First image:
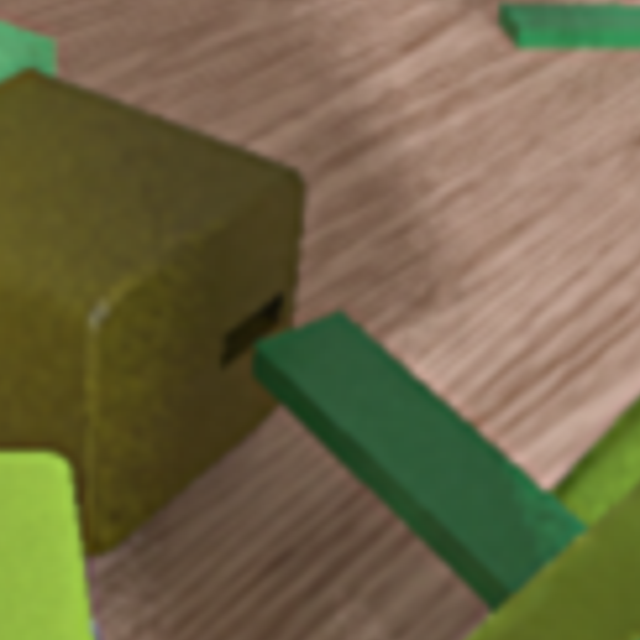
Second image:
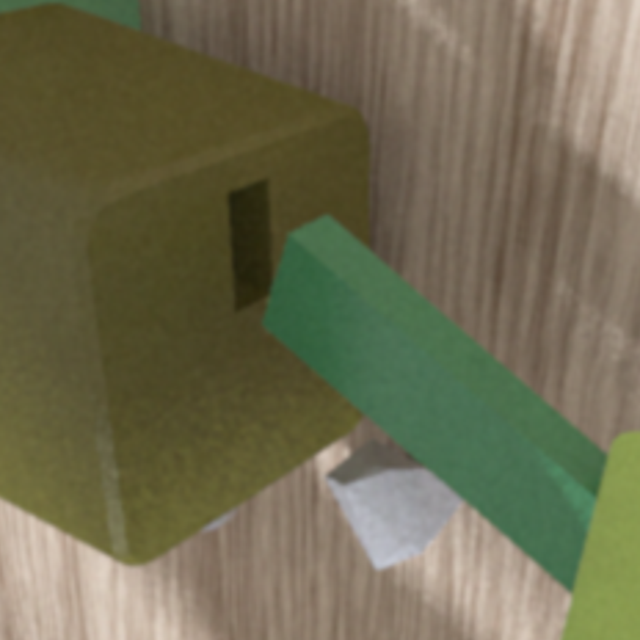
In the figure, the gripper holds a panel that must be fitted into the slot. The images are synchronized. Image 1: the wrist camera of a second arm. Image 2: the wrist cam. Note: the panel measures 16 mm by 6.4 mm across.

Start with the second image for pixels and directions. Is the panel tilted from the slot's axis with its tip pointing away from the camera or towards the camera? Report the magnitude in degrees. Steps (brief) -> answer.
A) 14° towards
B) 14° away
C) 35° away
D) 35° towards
If it were straight, the panel would be seen about 53° from end-on
It's seen about 67° from end-on
Its rear end leans 67 - 53 = 14° away from the camera, so its tip points towards the camera
Answer: A

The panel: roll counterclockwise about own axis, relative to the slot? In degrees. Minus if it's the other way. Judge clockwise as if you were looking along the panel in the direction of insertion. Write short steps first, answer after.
Across its tip, its midline runs from [273, 280] to [311, 260]
Matched to the slot, that would run from [274, 278] to [311, 261]
So it's rolled about 4° counterclockwise
Answer: 4

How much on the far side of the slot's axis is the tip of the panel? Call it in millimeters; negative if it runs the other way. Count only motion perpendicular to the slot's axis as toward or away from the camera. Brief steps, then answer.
The second image: tip at [293, 269], slot at [251, 245]
The first image: tip at [296, 342], slot at [252, 330]
Let g be the gap along the axis, d the offset away from the second image's camera, and s the offset downward in the second image
s ≈ 0.8 mm
In the second image it looks 5.4 mm out along the axis: 0.78 g + 0.63 d = 5.4
In the first image it looks -1.1 mm across the axis (down is positive): 1.0 d + 0.08 s = -1.1
Solving: g = 7.9 mm, d = -1.2 mm
Answer: -1.2

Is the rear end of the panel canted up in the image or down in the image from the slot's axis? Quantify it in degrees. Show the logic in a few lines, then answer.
Tip at [293, 269]
30 mm back along its center line: [475, 427]
If it were straight, that would be at [496, 354]
The difference has a component of 78.1 px down in the image
At about 8.51 px/mm, that's 78.1 / 8.51 = 9.2 mm
Its rear end leans asin(9.2 / 30) = 18° that way, so its tip points up in the image
Answer: 18° down
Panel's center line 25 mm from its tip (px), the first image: [396, 434]
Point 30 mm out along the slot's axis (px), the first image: [420, 408]
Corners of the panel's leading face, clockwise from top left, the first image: [252, 342], [340, 308], [338, 341], [252, 376]
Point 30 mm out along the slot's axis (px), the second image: [447, 326]
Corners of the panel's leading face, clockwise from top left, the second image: [287, 233], [326, 213], [298, 303], [260, 324]
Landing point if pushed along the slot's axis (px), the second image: [243, 249]
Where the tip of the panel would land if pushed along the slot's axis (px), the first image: [253, 322]
